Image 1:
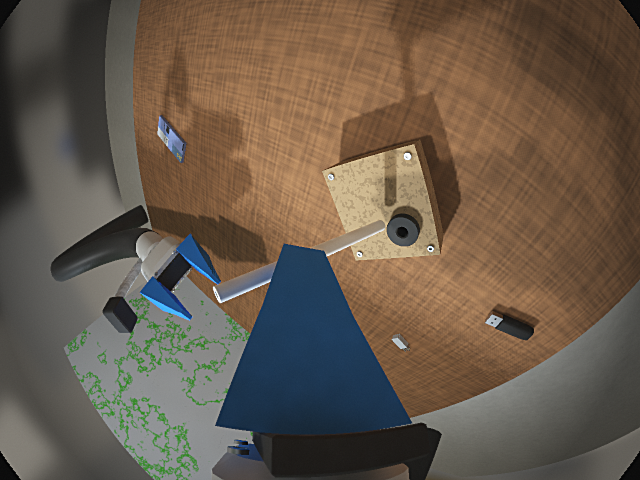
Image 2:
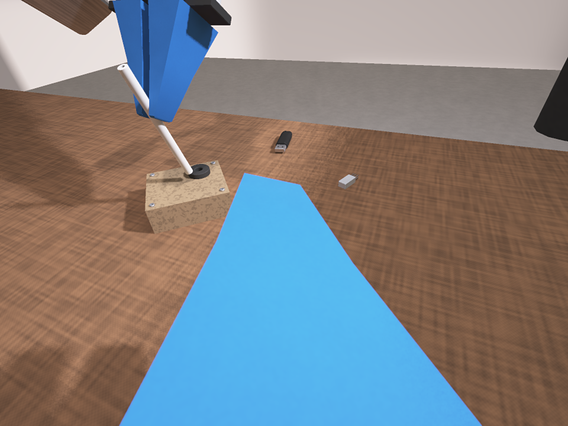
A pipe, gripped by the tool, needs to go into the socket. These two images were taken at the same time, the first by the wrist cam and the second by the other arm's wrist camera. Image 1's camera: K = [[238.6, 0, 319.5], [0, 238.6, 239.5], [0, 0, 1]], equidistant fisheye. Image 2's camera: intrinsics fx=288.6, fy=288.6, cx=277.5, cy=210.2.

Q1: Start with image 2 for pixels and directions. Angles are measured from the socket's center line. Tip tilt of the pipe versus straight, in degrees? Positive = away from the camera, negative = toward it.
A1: +15°
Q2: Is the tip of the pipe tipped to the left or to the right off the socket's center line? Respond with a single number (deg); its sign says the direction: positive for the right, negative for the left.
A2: 13
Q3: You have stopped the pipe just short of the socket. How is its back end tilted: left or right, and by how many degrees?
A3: Left, 13°
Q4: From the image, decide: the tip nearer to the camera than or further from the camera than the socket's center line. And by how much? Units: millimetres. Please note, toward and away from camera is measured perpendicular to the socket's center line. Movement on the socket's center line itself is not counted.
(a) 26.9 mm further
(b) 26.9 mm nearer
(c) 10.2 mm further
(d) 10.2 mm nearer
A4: d
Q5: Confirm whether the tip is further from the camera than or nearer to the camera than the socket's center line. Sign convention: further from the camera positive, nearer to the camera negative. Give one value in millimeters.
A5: -10.2
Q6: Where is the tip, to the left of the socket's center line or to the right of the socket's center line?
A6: Left
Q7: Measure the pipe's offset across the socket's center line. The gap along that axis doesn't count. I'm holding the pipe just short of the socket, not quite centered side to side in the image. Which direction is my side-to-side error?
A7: Leftward.
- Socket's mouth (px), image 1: (402, 232)
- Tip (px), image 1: (380, 225)
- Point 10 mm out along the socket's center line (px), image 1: (398, 240)
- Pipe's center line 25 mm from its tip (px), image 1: (353, 237)
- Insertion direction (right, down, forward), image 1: [0.50, -0.48, 0.72]
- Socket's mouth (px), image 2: (198, 169)
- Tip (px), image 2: (189, 171)
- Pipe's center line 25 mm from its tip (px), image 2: (176, 151)
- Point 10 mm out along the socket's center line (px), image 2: (196, 159)
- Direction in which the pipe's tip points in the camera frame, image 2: [0.17, 0.55, 0.82]
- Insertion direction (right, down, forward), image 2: [0.05, 0.79, 0.62]
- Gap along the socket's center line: 4.7 mm
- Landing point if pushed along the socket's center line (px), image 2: (190, 176)
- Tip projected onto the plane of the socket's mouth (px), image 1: (383, 221)
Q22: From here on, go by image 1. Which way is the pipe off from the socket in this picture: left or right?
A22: left
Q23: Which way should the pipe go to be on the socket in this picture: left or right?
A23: right
